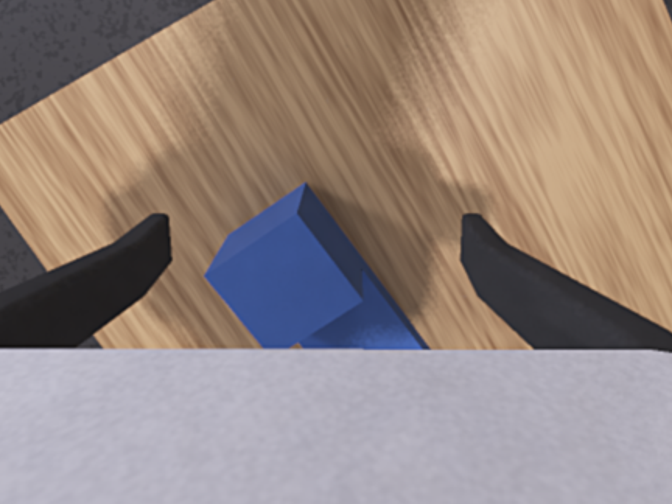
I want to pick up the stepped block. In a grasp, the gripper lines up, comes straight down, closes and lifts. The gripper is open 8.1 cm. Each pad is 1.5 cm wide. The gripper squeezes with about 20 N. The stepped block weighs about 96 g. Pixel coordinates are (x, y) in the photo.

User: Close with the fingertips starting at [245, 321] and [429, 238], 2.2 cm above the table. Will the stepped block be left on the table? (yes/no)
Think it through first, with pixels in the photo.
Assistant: Way in: clear.
The fingers overlap it by 1.6 cm from their tips.
Width at the pads: 4.1 cm
Once gripped, the pads press on it head-on.
Weight: about 96 g
Center of mass: [326, 304], 1.0 cm horizontally from the middle of where it's gripped
The pads can hold that.
Answer: no
